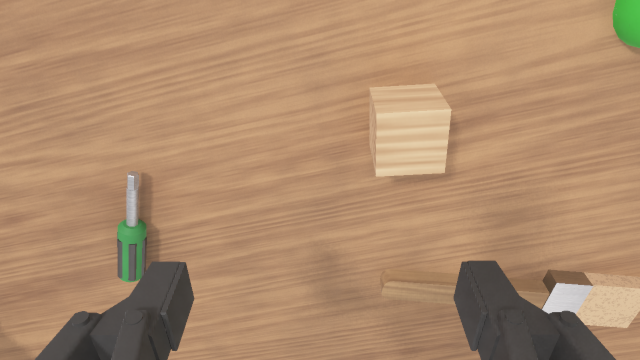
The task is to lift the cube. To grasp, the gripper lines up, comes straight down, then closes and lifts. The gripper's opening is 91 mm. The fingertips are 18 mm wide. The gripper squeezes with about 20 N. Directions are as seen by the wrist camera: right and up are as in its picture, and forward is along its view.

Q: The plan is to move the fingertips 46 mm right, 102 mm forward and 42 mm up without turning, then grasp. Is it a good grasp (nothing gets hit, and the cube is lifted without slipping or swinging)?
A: No.

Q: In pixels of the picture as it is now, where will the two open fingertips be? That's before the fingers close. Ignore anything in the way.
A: (323, 167) and (480, 166)

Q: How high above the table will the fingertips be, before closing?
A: 9 mm

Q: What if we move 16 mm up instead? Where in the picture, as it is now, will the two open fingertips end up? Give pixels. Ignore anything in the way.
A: (190, 232) and (456, 232)

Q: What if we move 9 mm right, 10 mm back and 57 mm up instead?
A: (210, 107) and (497, 106)

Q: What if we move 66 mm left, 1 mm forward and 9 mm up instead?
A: (0, 252) and (262, 252)

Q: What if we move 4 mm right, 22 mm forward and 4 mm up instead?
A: (218, 257) and (449, 256)
